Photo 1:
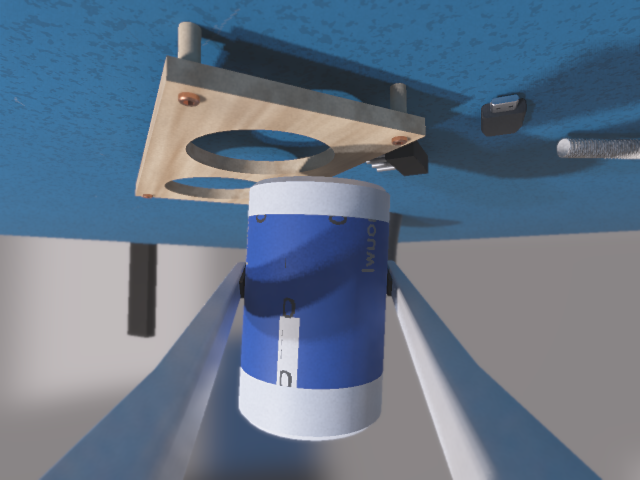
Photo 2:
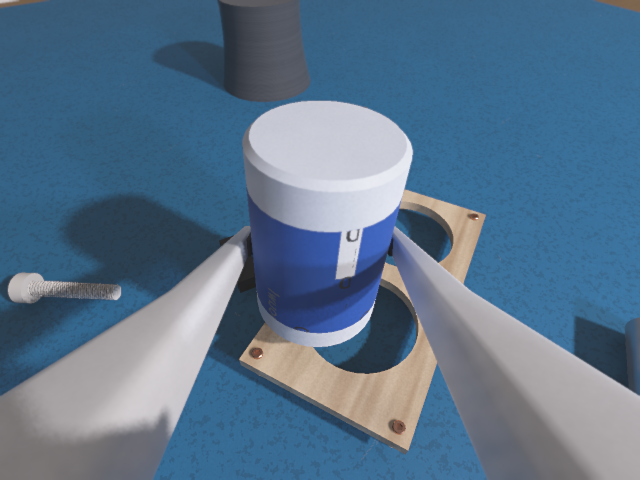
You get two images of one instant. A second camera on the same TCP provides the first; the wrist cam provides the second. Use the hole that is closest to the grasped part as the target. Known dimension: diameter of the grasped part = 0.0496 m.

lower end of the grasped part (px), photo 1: (320, 188)
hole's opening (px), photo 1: (262, 156)
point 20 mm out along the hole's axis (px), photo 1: (262, 212)
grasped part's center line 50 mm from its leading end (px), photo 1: (313, 329)
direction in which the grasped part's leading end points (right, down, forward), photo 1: [0.05, -1.00, 0.03]
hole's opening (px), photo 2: (361, 318)
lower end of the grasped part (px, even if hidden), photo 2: (315, 298)
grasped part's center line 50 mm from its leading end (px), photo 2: (322, 208)
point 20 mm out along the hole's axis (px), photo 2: (364, 292)
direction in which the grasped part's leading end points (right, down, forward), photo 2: [-0.06, 0.72, 0.70]
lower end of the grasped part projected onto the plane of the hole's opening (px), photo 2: (315, 311)
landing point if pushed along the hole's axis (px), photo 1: (319, 158)

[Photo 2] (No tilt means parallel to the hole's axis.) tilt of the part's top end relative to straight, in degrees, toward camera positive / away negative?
-3.3°

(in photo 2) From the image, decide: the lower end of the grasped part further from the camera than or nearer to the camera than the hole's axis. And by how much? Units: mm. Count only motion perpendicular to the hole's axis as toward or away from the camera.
further, 2 mm

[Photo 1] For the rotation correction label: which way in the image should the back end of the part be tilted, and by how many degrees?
Right, 3.0°

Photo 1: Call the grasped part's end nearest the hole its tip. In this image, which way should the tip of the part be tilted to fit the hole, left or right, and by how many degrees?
Left, 3.0 degrees

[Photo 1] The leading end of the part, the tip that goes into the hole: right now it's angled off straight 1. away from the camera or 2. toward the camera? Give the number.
2

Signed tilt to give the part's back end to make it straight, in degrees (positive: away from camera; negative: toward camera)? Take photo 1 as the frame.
-3.2°
